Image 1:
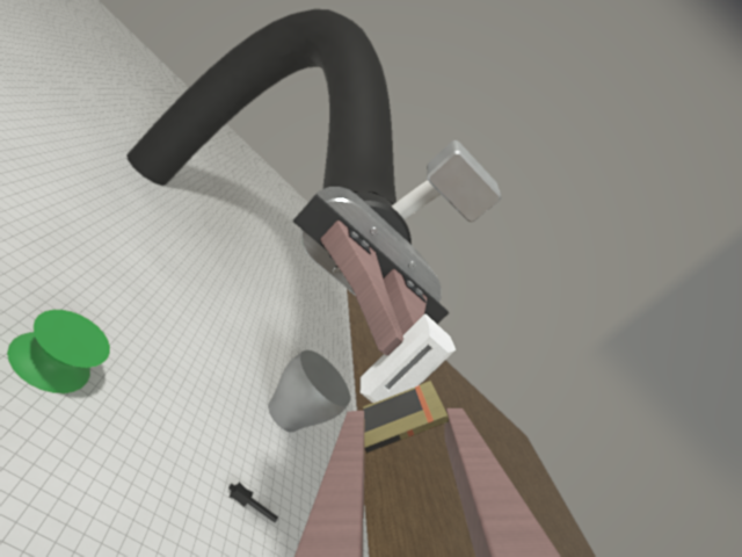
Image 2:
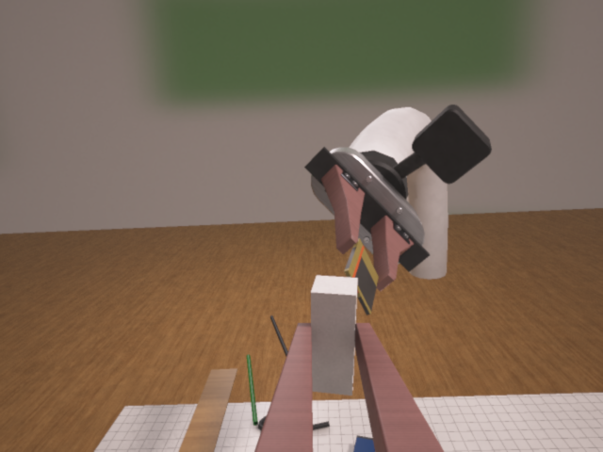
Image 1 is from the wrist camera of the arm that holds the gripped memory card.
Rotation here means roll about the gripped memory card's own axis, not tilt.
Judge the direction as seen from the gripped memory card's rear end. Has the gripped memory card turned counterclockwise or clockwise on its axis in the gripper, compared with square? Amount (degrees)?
counterclockwise, 20°

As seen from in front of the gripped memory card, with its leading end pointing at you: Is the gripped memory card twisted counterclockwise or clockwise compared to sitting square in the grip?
clockwise

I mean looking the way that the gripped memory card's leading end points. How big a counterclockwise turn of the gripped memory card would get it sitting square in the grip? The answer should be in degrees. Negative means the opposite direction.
-20

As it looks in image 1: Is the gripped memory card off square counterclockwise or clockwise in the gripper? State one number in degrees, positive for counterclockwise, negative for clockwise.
20
